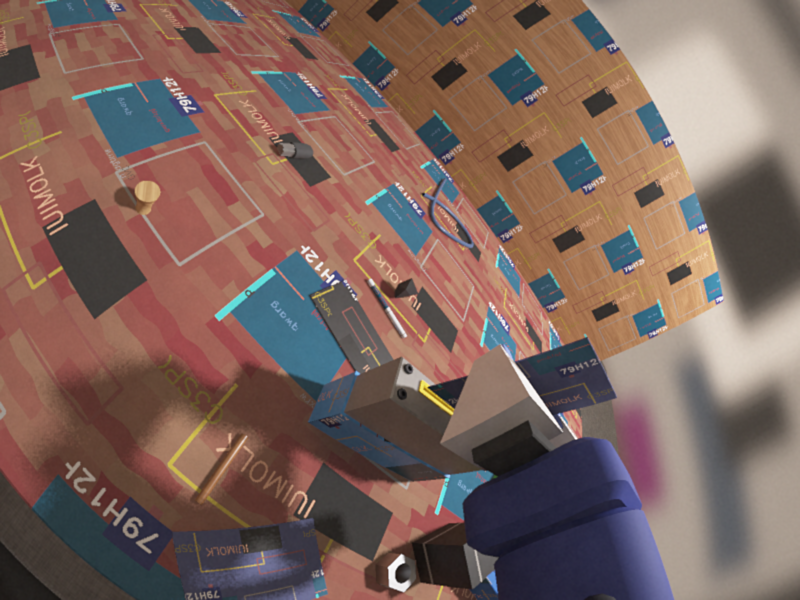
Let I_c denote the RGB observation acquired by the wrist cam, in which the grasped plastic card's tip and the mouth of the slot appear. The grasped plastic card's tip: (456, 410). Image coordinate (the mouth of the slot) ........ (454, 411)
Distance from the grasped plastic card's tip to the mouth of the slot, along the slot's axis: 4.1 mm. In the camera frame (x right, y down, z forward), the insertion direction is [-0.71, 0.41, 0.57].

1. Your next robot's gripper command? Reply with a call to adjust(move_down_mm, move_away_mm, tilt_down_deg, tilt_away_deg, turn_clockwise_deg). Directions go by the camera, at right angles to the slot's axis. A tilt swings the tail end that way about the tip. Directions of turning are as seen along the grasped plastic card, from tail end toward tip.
adjust(0.1, 3.9, -4, 1, 1)
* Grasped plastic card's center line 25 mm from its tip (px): (493, 402)
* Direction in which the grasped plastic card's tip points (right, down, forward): [-0.70, 0.36, 0.61]
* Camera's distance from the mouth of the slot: 19.7 cm
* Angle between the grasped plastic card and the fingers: 70 degrees
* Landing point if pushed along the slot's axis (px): (450, 411)
